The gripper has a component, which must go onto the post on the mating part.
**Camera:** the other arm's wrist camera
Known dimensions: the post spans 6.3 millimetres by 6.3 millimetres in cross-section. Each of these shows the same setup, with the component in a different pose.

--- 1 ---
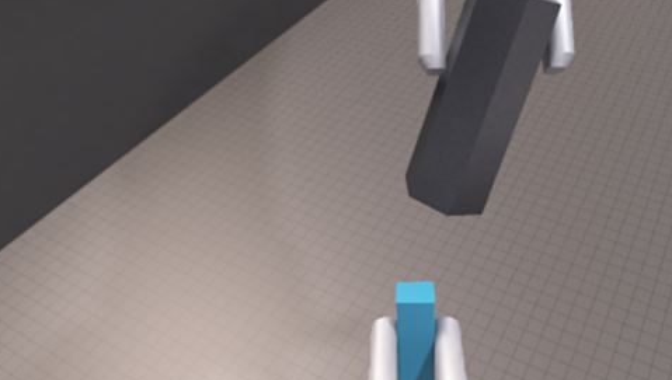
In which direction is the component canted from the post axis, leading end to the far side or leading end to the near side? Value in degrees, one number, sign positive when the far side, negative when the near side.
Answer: +1
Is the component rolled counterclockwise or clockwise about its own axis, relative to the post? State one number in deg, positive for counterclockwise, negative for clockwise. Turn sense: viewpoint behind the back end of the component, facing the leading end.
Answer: +4
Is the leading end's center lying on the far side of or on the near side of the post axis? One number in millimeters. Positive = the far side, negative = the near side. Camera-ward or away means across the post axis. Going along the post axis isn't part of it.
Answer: +4
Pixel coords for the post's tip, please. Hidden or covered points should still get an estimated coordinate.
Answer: (415, 292)
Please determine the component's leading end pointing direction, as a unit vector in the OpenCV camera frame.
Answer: [-0.30, 0.92, 0.25]

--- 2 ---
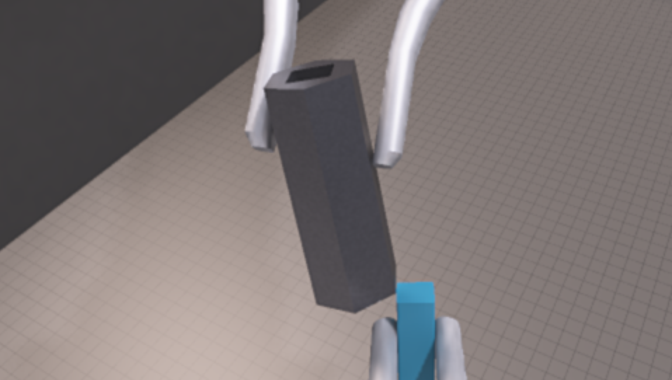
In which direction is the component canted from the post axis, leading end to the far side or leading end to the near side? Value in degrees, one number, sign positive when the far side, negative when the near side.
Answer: +3
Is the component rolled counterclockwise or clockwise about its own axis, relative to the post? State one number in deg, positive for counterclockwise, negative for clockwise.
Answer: 0
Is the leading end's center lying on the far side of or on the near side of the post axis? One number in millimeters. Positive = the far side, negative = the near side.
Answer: -2
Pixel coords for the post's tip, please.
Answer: (415, 292)
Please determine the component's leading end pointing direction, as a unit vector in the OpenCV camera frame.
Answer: [0.17, 0.94, 0.29]

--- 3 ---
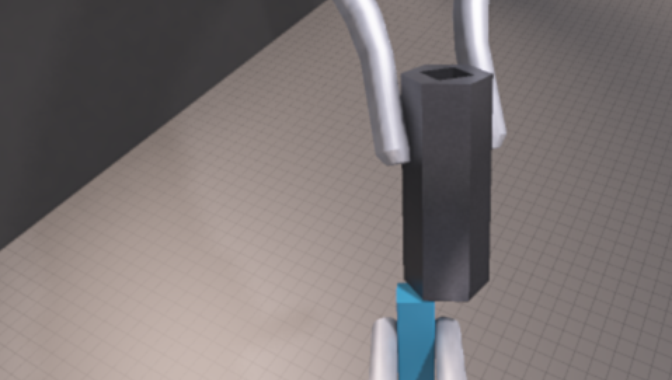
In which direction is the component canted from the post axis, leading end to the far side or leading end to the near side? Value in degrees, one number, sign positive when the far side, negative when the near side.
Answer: 0
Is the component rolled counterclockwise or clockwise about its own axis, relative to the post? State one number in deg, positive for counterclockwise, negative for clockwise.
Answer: +26
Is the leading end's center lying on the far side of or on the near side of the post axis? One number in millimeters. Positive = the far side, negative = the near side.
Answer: +3
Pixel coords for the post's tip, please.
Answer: (415, 292)
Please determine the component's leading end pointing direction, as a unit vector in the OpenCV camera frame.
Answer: [0.01, 0.97, 0.24]
